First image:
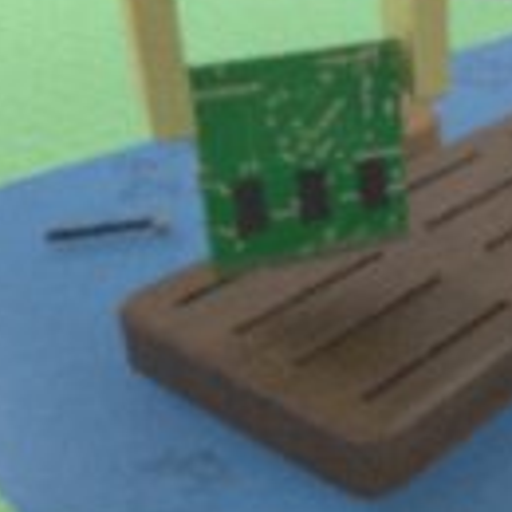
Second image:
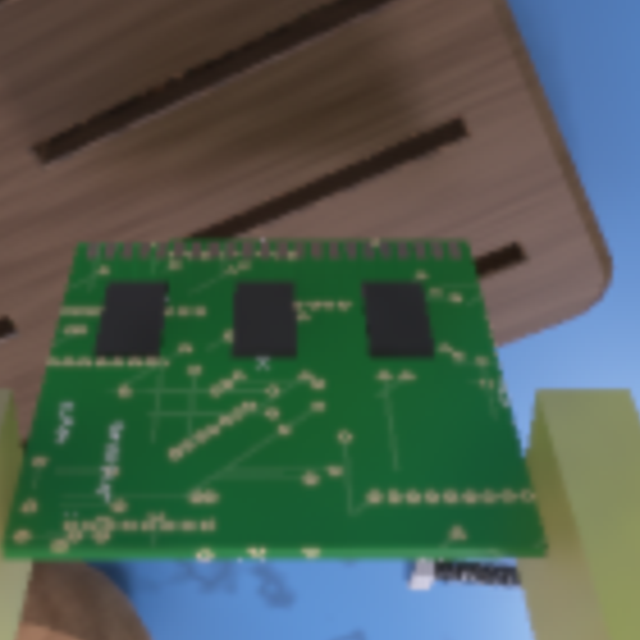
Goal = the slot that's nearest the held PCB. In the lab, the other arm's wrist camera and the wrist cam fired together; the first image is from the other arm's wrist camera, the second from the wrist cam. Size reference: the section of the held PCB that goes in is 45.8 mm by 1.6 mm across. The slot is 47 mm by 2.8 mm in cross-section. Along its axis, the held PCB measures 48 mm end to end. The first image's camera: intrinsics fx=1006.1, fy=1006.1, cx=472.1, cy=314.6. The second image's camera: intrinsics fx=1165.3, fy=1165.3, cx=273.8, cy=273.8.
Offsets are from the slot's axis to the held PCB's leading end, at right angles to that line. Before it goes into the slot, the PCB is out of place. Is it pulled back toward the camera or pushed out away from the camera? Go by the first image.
Pushed out

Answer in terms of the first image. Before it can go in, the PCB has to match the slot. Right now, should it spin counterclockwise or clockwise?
counterclockwise

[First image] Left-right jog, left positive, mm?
1 mm

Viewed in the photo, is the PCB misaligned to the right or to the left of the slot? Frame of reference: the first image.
Right

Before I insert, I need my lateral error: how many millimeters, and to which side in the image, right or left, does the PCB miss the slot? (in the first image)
1 mm, right
